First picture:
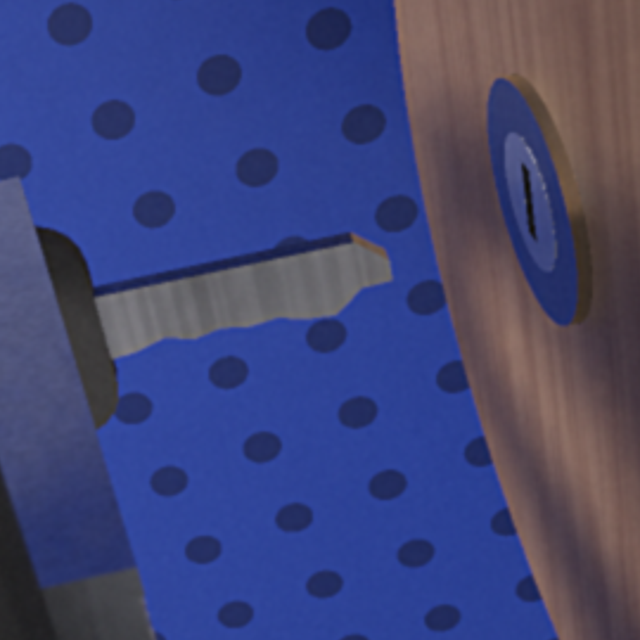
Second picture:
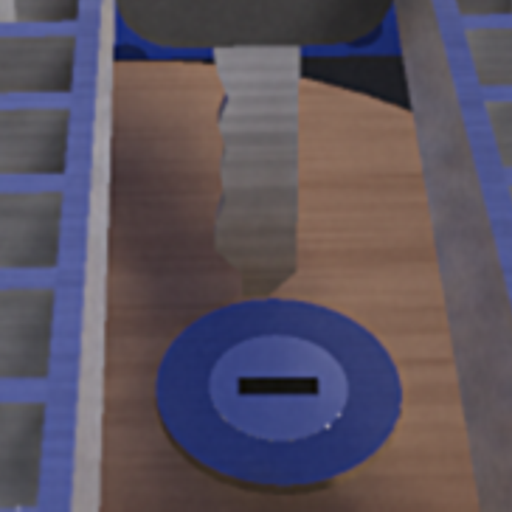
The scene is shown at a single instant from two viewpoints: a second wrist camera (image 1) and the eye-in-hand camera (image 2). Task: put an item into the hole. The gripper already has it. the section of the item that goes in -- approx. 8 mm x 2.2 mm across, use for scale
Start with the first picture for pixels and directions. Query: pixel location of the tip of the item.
(388, 264)
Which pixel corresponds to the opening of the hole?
(529, 202)
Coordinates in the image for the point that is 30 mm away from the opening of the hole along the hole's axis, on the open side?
(224, 276)
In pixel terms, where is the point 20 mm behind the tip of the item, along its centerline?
(188, 306)
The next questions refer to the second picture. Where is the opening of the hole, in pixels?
(278, 386)
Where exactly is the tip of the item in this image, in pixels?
(254, 289)
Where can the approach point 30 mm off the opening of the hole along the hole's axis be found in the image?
(281, 155)
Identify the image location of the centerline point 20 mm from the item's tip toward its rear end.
(254, 118)
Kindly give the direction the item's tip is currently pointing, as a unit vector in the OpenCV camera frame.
[0.03, 0.90, 0.44]
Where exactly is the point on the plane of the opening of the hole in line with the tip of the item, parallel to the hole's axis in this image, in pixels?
(254, 395)
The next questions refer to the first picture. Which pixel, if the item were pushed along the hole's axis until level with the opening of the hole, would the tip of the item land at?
(535, 229)
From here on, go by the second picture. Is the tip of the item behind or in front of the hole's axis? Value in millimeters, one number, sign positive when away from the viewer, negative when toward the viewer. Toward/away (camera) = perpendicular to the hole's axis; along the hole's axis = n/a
-1.3
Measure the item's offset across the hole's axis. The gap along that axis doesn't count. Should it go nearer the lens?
No
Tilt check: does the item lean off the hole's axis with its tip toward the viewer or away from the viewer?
toward
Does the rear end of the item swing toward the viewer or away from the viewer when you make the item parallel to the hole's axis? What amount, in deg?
4° toward
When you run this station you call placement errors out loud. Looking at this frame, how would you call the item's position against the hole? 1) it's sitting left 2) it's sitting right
1
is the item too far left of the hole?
yes
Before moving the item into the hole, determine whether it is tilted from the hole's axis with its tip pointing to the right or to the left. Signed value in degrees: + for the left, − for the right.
0
